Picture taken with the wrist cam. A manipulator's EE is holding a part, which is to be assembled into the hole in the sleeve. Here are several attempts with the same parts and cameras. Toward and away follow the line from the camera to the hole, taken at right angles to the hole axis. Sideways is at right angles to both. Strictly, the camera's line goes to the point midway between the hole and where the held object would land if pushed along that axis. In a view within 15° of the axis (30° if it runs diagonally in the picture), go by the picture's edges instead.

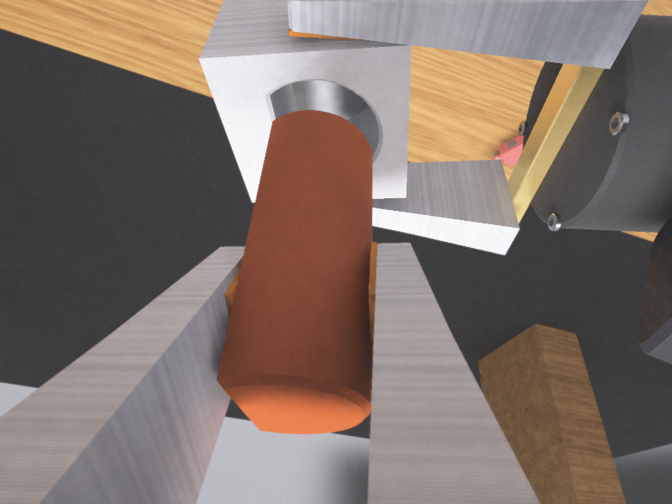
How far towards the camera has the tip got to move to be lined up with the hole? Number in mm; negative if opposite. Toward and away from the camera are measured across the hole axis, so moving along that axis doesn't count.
0

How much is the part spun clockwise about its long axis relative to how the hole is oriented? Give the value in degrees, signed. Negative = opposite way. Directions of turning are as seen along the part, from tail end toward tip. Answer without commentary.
0.0
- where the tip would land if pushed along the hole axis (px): (317, 138)

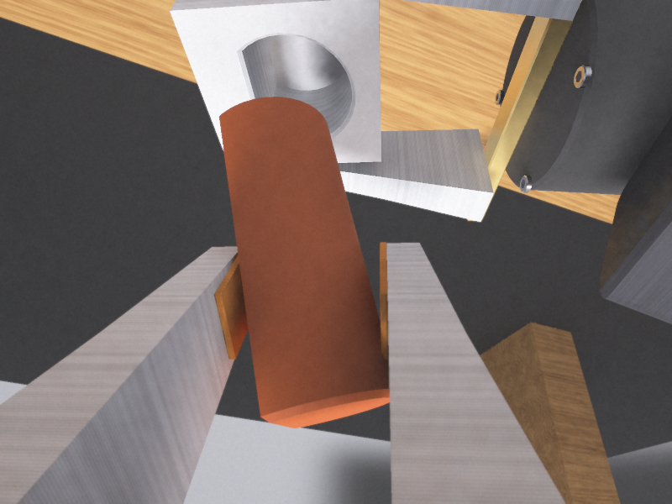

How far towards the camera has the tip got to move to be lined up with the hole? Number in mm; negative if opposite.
0

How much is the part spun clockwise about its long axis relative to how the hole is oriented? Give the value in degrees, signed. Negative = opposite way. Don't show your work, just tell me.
-0.4
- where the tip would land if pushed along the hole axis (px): (278, 92)

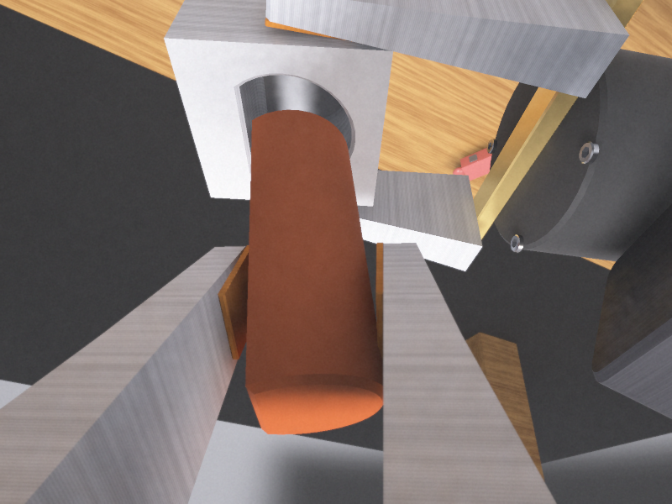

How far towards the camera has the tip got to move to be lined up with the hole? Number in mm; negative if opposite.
4

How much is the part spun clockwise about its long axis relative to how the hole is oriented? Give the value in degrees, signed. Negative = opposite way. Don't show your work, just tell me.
0.7
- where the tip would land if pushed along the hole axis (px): (292, 148)

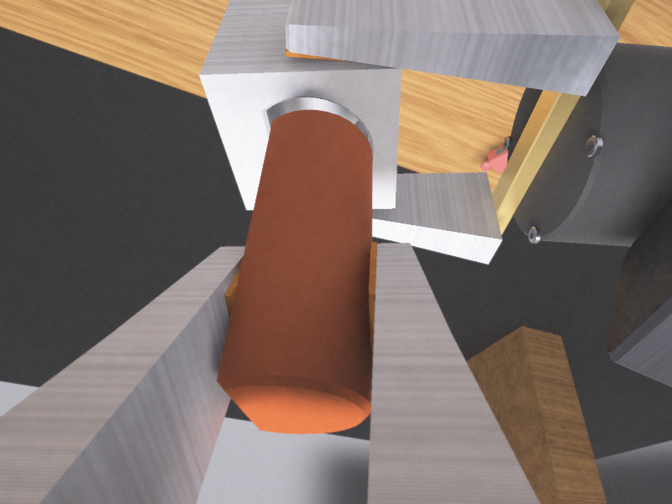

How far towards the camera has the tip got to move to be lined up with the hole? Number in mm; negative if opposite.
-6

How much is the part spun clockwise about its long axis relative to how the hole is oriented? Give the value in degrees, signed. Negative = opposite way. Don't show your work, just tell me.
-1.6
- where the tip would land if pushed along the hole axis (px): (317, 134)

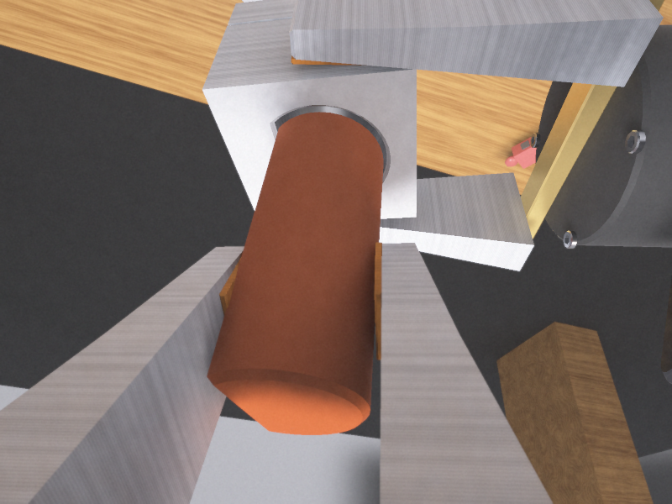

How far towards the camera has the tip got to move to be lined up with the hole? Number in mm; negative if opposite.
-2

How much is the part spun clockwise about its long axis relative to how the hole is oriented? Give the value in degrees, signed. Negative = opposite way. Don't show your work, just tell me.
-7.0
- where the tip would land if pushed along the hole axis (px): (326, 156)

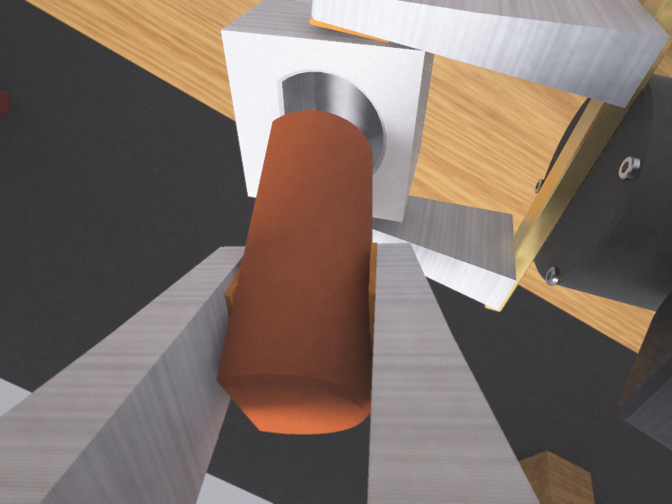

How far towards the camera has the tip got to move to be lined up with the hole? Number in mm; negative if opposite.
2

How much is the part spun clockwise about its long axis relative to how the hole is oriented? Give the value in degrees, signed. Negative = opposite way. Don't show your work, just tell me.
-4.4
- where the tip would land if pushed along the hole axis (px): (322, 144)

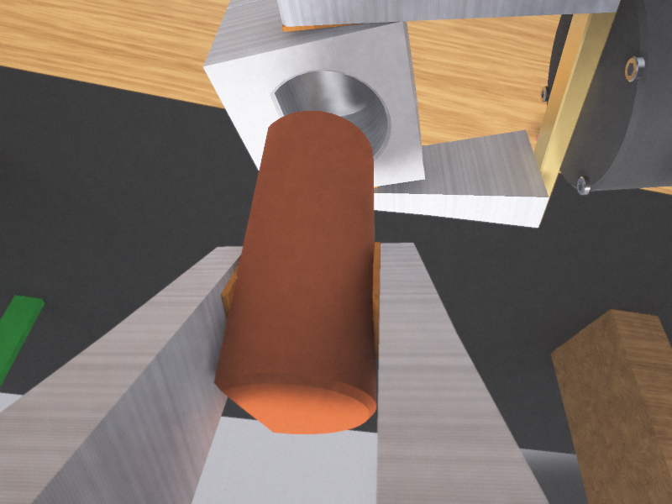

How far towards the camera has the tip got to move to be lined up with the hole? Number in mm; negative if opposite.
1

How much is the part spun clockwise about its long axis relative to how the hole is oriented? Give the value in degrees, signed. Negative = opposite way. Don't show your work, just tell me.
1.1
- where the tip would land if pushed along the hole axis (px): (319, 130)

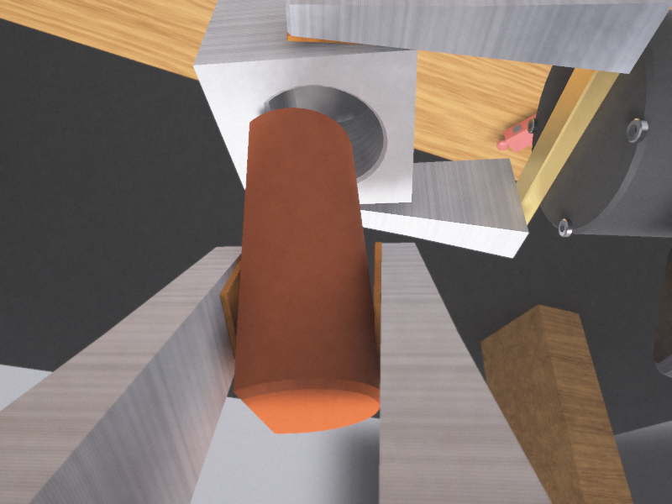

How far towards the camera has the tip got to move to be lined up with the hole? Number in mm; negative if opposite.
2

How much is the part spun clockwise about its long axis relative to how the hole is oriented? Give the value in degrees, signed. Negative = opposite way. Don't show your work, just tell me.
0.5
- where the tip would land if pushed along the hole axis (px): (295, 146)
